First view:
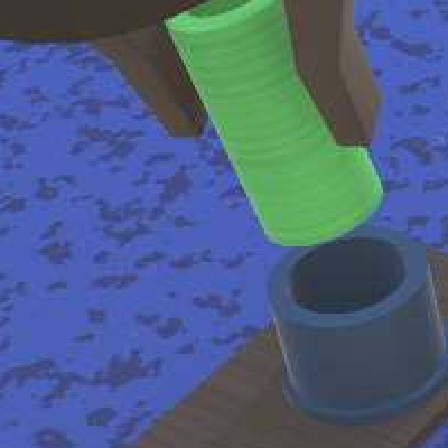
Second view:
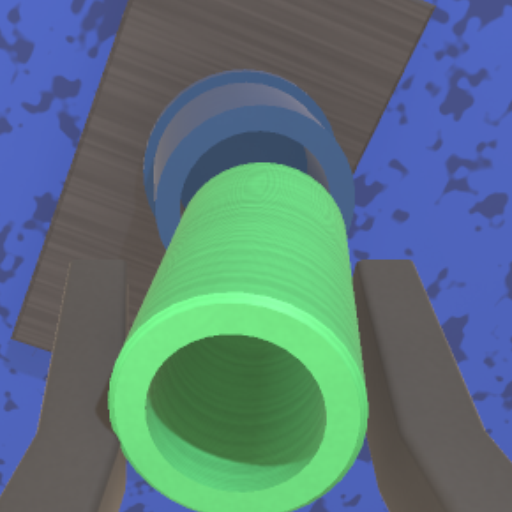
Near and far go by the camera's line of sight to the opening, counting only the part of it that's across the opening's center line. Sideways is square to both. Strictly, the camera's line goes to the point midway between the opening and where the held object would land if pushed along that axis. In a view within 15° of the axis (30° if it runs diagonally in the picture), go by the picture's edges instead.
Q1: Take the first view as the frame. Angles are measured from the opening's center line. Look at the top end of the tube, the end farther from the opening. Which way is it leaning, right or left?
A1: Left
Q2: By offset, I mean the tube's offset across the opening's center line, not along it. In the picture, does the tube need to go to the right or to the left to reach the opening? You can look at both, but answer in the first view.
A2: It needs to go to the right.
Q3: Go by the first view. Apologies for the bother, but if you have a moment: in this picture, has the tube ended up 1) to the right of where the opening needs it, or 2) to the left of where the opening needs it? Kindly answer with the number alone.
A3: 2
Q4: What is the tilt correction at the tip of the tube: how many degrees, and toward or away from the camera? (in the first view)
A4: 5° away from the camera
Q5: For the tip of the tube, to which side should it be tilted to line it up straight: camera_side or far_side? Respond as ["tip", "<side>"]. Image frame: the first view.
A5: ["tip", "far_side"]
